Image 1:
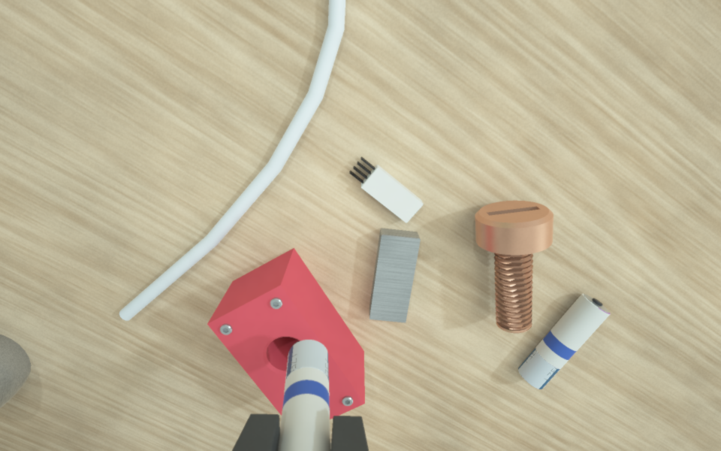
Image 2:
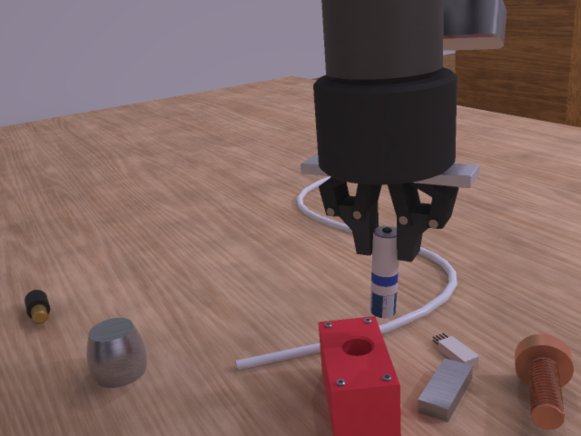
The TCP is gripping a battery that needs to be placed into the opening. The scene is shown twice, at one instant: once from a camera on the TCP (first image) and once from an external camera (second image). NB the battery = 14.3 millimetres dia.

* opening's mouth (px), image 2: (356, 345)
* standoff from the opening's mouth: 16.8 mm
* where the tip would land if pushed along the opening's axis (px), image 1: (313, 328)
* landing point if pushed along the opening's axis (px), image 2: (383, 336)
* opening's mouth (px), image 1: (286, 356)
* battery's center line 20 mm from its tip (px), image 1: (306, 396)
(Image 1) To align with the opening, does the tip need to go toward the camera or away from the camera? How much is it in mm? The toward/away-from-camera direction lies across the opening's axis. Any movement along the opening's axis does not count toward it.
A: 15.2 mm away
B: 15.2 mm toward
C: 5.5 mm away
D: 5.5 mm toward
A
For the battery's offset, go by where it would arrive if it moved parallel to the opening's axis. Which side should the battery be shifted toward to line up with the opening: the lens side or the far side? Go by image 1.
the far side
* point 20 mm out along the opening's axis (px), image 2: (355, 314)
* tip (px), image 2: (382, 311)
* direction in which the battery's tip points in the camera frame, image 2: [0.02, 0.90, 0.43]
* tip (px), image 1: (308, 355)
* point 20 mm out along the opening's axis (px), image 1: (278, 390)
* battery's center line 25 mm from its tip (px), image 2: (384, 272)
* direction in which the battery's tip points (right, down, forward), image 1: [-0.09, -0.37, 0.92]
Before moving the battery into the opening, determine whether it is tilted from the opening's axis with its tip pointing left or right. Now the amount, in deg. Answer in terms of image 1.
left, 4.9°
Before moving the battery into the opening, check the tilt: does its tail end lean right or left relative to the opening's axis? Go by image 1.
right
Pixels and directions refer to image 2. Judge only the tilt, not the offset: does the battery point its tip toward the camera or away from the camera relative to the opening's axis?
away
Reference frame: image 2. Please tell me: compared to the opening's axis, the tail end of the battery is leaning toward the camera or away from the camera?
toward
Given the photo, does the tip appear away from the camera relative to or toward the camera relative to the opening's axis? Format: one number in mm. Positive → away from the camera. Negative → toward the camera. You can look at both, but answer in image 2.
8.3
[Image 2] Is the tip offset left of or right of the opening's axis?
right
